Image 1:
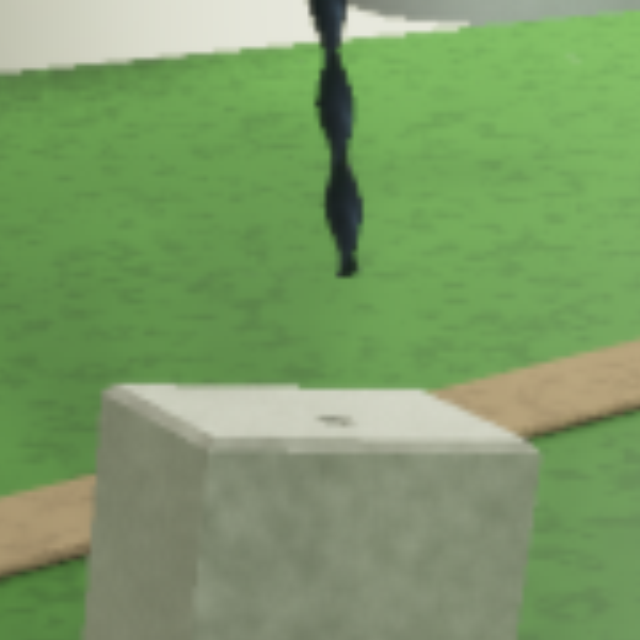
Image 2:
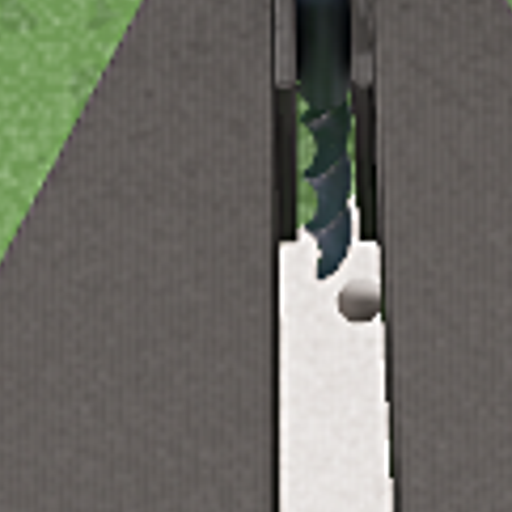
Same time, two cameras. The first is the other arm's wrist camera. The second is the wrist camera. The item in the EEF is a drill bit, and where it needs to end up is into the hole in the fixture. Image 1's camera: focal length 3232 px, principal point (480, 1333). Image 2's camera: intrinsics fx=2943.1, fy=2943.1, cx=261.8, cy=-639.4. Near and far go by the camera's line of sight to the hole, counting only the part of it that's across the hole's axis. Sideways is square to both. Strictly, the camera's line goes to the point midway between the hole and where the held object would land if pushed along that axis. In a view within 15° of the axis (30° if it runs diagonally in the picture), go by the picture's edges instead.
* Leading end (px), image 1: (348, 274)
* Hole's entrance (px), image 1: (335, 420)
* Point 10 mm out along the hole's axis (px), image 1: (347, 305)
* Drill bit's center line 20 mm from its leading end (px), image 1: (329, 31)
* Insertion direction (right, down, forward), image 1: [-0.13, 0.89, 0.44]
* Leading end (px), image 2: (329, 260)
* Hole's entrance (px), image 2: (360, 300)
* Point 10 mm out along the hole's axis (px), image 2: (333, 245)
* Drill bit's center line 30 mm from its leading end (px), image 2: (323, 64)
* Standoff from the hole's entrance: 12.3 mm
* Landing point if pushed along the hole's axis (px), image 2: (363, 327)
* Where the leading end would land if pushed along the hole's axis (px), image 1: (333, 415)

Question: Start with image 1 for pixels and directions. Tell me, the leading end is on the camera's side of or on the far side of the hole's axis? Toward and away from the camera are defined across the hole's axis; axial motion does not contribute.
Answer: Far side

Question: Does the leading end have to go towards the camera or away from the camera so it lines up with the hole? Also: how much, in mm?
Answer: Towards, 2.0 mm

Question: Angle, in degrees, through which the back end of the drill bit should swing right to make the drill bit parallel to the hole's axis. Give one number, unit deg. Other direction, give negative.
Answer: 11
